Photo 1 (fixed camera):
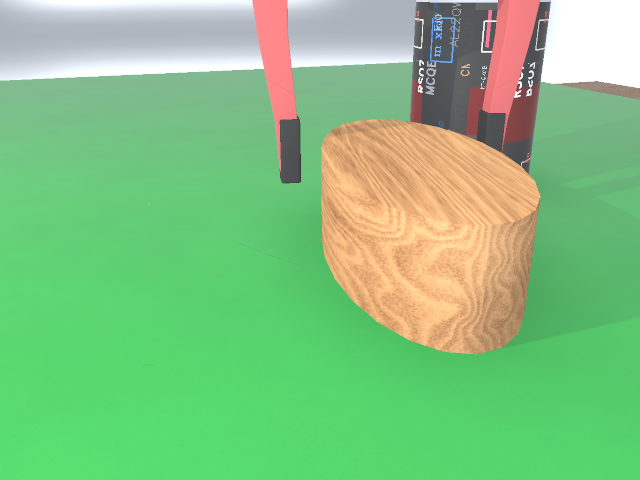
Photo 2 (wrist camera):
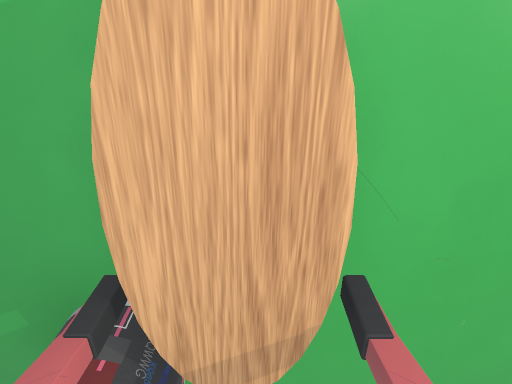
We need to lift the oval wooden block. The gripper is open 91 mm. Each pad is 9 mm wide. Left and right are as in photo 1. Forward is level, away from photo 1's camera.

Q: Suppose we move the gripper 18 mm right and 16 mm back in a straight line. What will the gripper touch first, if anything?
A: The oval wooden block
